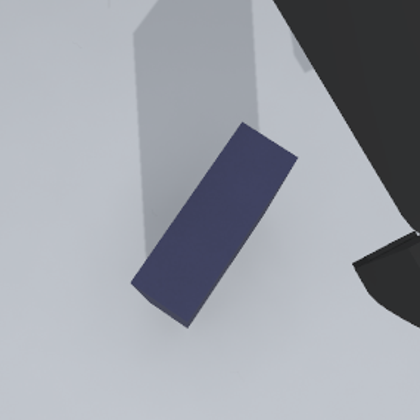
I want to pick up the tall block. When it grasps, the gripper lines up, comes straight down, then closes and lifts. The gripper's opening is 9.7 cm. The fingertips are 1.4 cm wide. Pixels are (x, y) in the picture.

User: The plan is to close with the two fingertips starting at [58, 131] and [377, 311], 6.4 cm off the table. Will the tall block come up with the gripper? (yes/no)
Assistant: yes
